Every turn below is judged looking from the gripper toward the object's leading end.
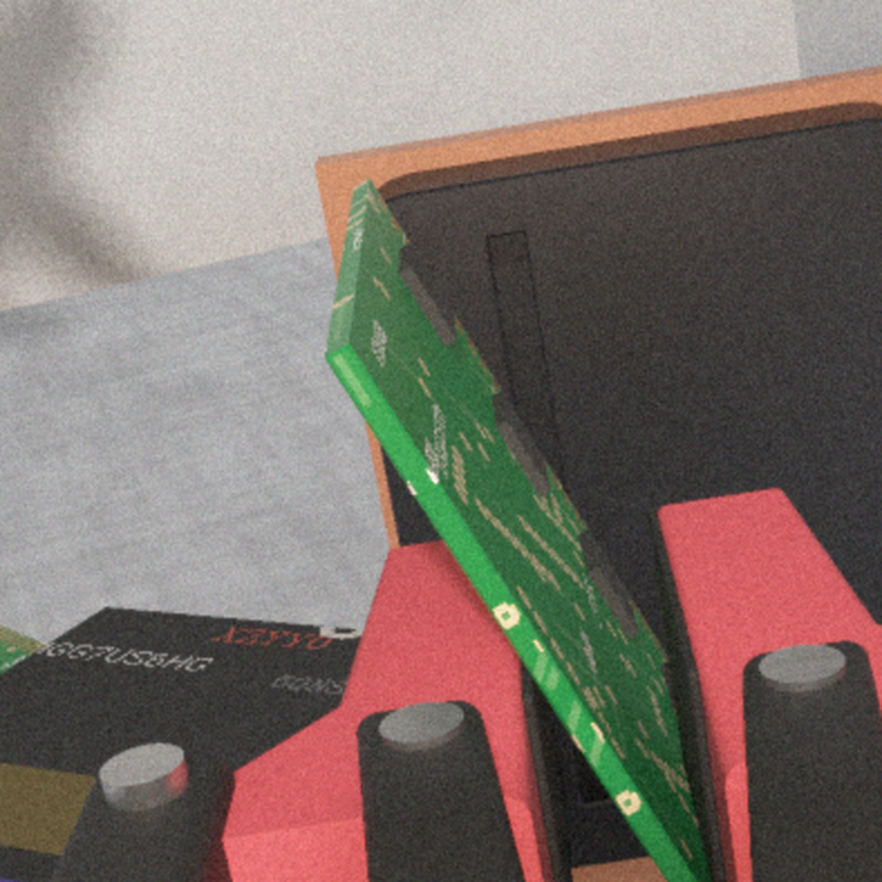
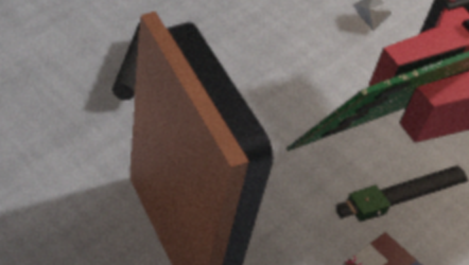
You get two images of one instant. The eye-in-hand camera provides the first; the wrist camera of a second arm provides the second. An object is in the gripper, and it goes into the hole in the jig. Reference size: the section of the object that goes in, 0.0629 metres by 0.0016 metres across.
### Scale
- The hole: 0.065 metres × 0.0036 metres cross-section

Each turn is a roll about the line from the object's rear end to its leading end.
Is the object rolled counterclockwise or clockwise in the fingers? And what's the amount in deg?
Counterclockwise, 22 deg
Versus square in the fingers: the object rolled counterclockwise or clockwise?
Counterclockwise
